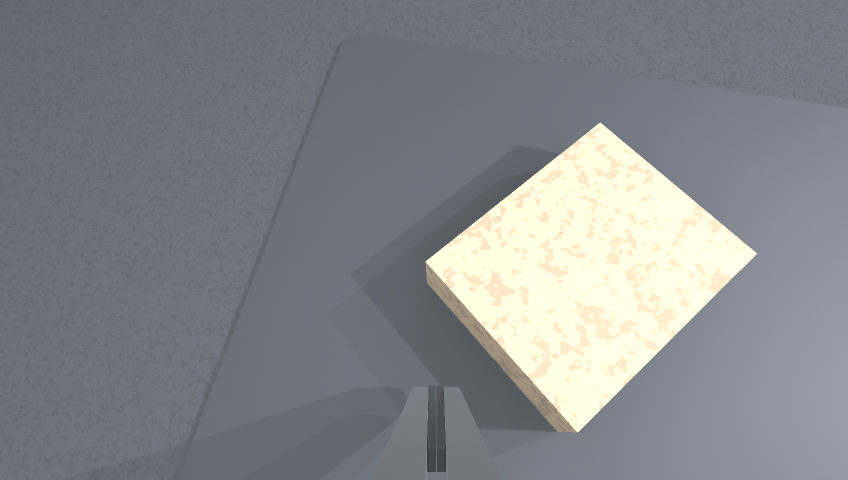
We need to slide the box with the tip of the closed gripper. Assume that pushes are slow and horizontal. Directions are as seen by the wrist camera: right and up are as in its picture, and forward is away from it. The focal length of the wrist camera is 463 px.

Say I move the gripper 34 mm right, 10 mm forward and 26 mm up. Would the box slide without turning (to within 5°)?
Yes.

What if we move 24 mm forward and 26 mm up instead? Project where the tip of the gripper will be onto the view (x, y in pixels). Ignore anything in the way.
(434, 308)
